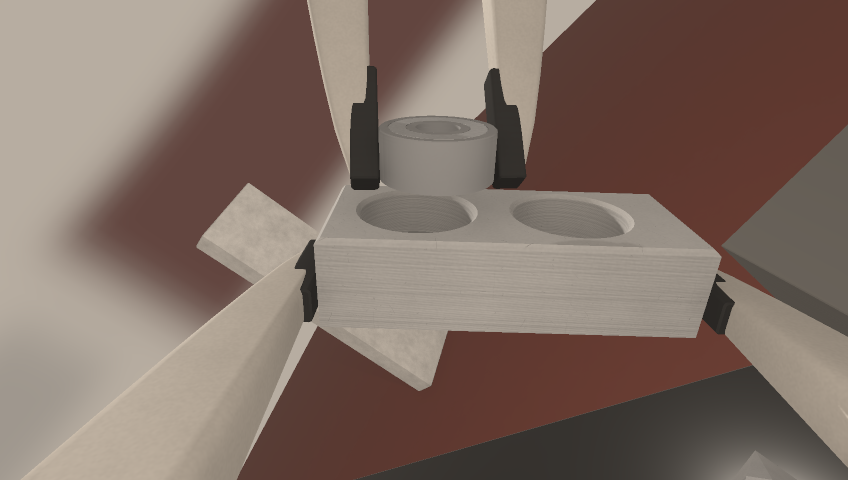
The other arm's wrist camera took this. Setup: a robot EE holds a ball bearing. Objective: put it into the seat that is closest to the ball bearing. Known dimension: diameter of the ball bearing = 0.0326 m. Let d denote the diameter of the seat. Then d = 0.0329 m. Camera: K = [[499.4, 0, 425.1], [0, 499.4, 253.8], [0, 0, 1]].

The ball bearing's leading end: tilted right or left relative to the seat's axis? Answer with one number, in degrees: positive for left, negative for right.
0

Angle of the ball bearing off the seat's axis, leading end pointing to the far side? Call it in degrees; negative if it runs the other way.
+1

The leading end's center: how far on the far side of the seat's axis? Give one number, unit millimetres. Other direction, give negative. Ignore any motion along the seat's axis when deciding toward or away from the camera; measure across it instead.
+2.3

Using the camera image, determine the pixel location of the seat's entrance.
(417, 209)

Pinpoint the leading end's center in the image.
(436, 176)

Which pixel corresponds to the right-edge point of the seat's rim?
(473, 210)

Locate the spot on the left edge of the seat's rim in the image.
(360, 207)

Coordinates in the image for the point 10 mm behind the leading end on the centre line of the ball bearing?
(437, 141)

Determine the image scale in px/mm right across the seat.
3.4

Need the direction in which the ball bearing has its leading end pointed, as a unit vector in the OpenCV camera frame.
[-0.02, 0.89, 0.45]

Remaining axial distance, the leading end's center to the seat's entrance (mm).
9.2 mm

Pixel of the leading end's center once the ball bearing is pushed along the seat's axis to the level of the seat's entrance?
(435, 206)

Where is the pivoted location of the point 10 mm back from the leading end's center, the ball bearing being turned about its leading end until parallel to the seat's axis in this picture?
(437, 141)

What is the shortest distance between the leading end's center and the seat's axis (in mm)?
5.8
